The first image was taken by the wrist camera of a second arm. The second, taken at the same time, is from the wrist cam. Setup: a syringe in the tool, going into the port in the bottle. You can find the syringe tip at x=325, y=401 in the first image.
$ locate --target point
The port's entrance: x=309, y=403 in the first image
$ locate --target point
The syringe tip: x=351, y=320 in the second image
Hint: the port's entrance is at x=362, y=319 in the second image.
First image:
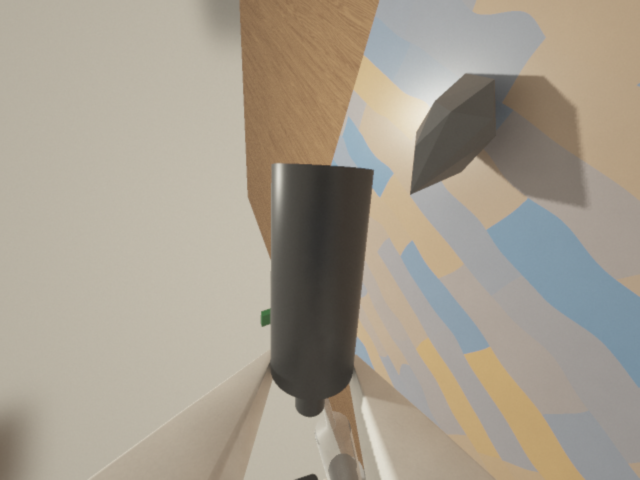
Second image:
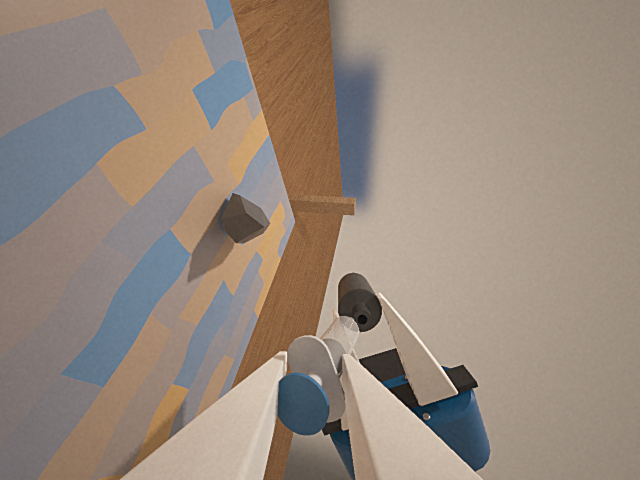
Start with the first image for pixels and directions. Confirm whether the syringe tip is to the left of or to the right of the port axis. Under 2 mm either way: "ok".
Right
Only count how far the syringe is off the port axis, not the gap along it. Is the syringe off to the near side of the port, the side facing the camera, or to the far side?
far
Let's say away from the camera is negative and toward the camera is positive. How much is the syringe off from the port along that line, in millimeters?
-3 mm
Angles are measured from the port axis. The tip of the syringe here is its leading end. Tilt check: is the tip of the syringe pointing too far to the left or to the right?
left
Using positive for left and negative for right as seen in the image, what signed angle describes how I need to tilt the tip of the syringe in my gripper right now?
-14°
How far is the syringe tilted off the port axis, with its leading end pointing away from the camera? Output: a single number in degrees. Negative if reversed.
-6
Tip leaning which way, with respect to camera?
Toward the camera.
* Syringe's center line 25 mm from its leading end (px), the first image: x=335, y=440
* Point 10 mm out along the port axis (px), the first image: x=308, y=422
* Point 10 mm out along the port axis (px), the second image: x=364, y=325
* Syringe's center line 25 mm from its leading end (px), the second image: x=342, y=335
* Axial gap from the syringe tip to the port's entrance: 0.2 cm
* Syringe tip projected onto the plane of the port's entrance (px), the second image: x=351, y=318
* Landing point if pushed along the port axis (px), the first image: x=325, y=397
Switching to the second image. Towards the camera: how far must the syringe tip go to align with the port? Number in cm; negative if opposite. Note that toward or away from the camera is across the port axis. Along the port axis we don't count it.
-0.2
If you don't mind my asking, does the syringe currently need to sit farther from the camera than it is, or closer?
farther
